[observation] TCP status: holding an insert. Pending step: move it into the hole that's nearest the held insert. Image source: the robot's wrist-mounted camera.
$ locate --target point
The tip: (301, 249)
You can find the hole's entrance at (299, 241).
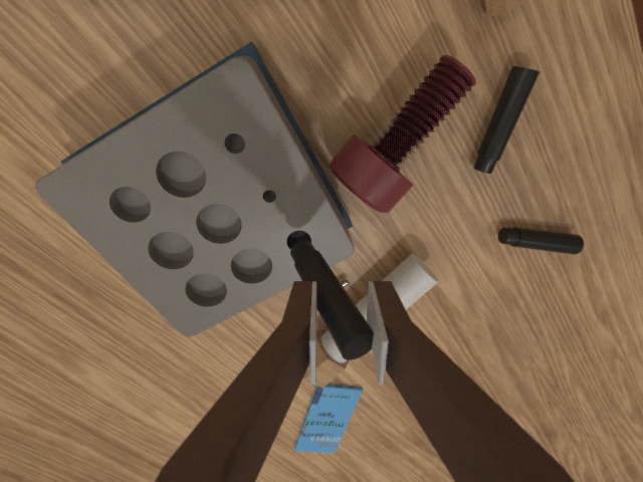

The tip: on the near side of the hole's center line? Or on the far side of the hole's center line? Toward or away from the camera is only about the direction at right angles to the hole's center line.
Near side

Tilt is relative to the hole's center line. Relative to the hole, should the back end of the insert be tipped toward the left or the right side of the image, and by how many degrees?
Toward the left side, 17 degrees

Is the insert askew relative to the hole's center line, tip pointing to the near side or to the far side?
Near side
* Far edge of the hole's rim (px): (300, 252)
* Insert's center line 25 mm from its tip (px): (326, 291)
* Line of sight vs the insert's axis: 45°
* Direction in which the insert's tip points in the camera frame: [-0.40, -0.59, 0.70]
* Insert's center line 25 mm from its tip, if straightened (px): (305, 284)
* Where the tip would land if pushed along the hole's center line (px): (299, 233)
